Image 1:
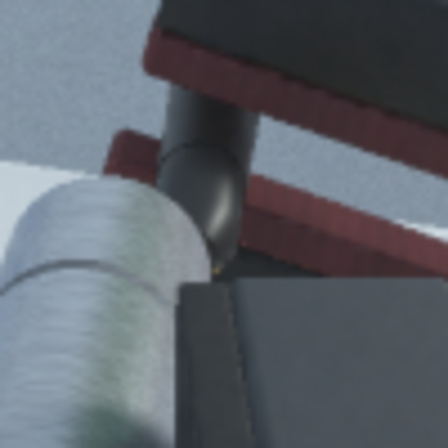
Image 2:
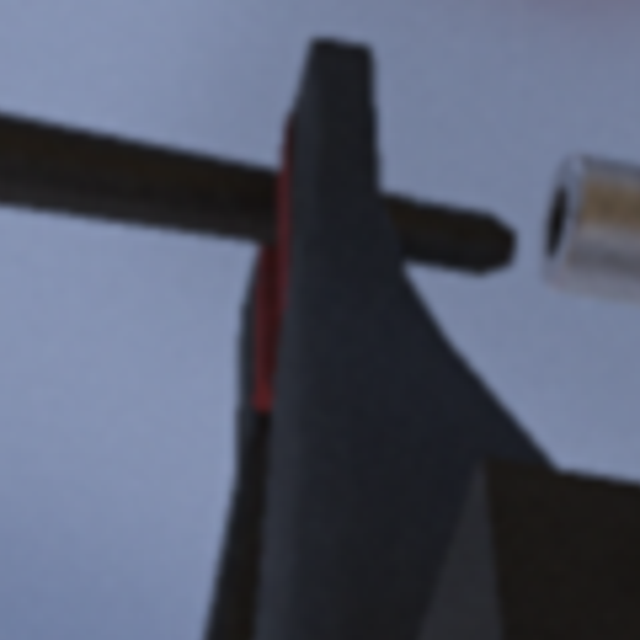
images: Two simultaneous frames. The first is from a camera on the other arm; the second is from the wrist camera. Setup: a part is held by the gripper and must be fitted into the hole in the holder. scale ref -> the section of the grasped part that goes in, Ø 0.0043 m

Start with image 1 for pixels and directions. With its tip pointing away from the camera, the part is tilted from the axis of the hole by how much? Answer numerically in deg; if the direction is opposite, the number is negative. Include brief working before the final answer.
Tip at (190, 253)
10 mm back along its center line: (205, 159)
If it were straight, that would be at (206, 159)
The difference has a component of 0.1 px toward the camera
At about 18.21 px/mm, that's 0.1 / 18.21 = 0.0 mm
Its rear end leans asin(0.0 / 10) = 0° that way
=> 0

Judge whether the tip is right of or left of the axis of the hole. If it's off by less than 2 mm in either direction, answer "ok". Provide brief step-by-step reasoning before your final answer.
Tip at (190, 253), hole at (108, 268)
Gap along the axis ≈ 3.3 mm
Pushed straight in, it lands at (184, 287)
Its miss has a component of 77.6 px right
Scale that way ≈ 22.31 px/mm
Offset = 77.6 / 22.31 = 3.5 mm
=> right

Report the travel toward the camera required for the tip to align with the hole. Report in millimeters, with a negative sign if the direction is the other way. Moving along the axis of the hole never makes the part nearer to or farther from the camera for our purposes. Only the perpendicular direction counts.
0.0

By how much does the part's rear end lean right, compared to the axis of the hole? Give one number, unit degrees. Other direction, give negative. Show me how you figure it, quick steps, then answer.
Tip at (190, 253)
10 mm back along its center line: (205, 159)
If it were straight, that would be at (206, 159)
The difference has a component of 1.1 px left
At about 19.78 px/mm, that's 1.1 / 19.78 = 0.1 mm
Its rear end leans asin(0.1 / 10) = 1° that way, so its tip points right
=> -1
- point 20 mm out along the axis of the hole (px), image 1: (153, 90)
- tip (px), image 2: (512, 249)
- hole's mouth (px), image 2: (556, 221)
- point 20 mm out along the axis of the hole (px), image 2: (260, 169)
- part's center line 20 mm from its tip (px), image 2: (208, 195)
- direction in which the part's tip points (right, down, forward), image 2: [0.98, 0.18, 0.12]
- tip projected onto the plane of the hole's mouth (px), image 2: (560, 257)
